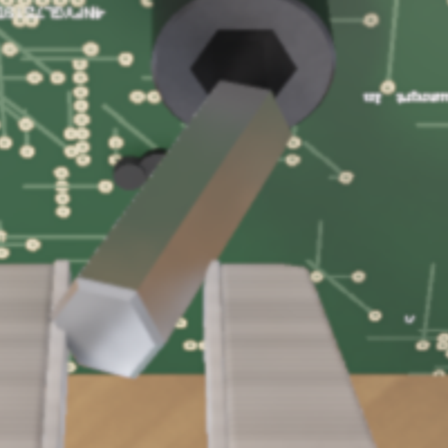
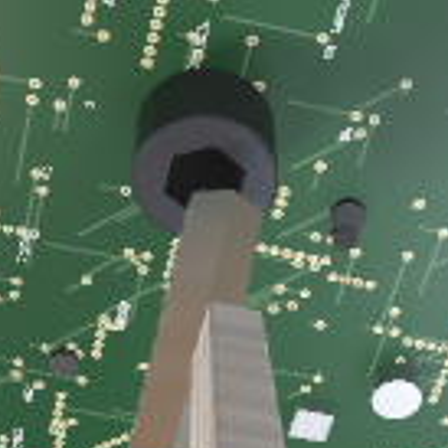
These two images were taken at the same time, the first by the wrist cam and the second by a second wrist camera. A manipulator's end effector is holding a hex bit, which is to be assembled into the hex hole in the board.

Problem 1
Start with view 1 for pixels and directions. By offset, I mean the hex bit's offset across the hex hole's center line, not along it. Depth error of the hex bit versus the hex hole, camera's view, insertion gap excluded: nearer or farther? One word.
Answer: farther
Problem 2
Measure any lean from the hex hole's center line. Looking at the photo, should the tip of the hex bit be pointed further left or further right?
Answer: It should be pointed further left.
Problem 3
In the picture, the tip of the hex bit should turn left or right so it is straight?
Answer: left
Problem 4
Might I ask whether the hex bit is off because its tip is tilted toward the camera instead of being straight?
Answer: No
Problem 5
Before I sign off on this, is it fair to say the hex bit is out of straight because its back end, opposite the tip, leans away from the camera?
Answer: No
